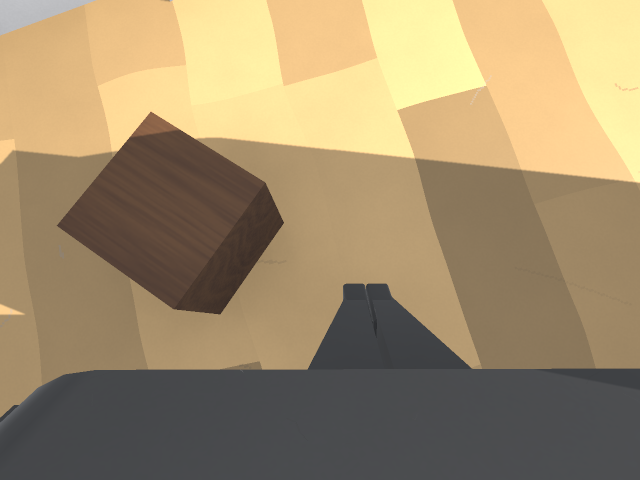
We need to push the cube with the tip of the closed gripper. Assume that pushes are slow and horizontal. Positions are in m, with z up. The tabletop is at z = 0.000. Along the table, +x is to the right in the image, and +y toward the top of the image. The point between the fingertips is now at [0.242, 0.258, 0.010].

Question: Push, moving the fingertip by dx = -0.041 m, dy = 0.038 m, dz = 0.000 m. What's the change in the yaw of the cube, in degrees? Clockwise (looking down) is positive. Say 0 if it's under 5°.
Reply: -27
